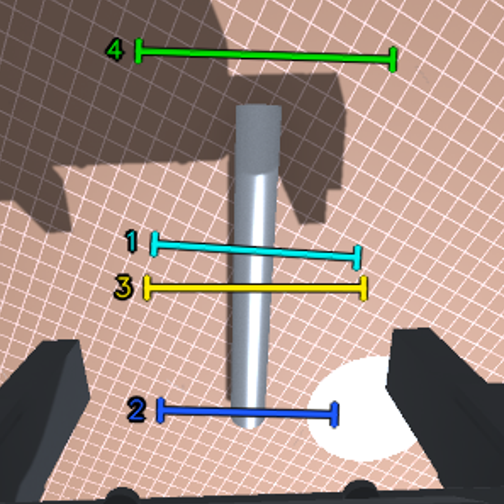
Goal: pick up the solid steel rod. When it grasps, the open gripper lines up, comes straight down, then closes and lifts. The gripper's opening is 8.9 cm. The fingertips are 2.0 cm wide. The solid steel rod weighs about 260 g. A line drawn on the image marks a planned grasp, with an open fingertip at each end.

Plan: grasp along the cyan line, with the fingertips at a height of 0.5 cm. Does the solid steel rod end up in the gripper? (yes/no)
yes
